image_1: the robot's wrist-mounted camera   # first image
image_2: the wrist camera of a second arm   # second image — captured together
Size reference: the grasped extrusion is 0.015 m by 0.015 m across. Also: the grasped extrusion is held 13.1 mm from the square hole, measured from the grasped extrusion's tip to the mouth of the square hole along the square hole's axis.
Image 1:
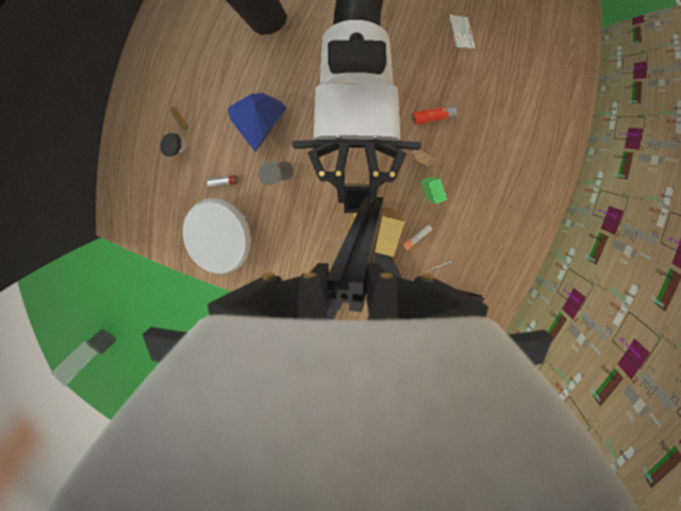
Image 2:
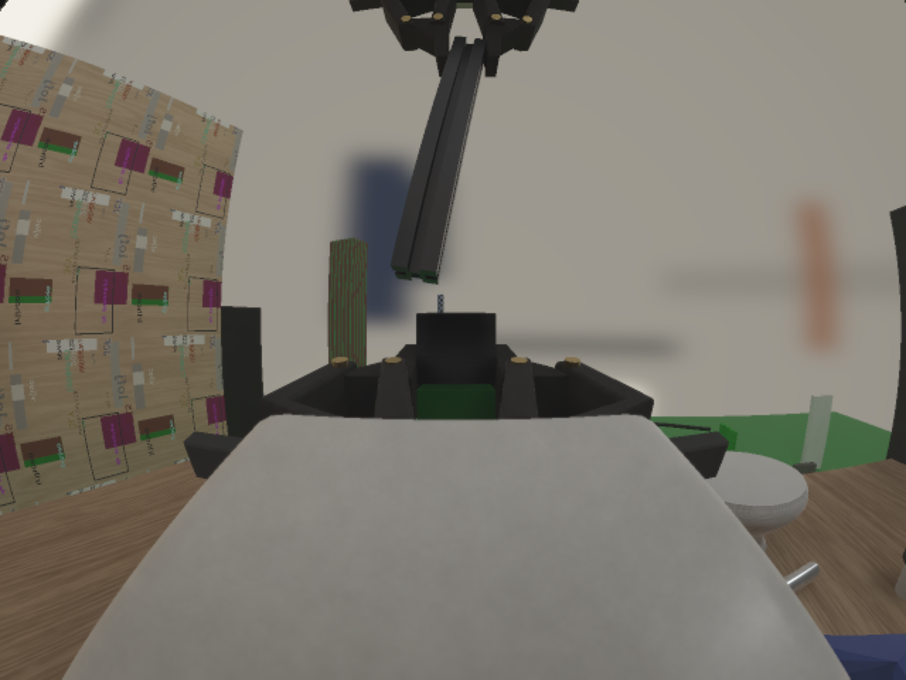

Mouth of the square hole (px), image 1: (357, 200)
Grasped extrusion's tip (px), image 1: (374, 205)
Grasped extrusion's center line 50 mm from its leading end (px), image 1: (366, 228)
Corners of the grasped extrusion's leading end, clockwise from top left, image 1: (365, 196), (383, 197), (383, 214), (364, 213)
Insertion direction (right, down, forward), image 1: [0.04, -0.35, 0.93]
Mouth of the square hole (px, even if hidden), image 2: (456, 313)
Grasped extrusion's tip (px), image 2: (415, 275)
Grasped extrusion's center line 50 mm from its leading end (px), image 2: (442, 155)
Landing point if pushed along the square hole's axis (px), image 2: (415, 314)
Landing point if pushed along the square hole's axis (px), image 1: (373, 203)
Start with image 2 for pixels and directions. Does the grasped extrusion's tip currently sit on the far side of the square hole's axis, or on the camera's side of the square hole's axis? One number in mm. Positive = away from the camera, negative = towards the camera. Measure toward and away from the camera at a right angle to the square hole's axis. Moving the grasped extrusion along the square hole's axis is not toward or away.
3
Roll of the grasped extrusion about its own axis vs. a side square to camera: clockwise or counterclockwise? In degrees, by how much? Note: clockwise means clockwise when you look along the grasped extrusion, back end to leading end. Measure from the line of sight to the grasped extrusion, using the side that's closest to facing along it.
Clockwise, 8.9 deg
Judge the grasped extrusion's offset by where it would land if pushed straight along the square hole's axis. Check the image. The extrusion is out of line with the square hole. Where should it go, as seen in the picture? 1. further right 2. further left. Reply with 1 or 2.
1
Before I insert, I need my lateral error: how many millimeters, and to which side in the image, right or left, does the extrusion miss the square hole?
13 mm, left
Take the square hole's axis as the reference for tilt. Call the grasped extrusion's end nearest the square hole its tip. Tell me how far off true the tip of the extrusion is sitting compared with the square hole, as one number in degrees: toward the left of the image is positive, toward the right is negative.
10.1°
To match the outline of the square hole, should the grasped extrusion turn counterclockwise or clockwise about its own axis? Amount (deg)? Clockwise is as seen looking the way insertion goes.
0.0 deg
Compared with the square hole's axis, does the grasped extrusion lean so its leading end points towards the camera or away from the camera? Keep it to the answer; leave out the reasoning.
Towards
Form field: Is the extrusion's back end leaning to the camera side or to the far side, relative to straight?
The back end leans 8.6° to the far side.
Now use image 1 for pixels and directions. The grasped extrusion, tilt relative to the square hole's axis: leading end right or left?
Right
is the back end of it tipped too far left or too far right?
left
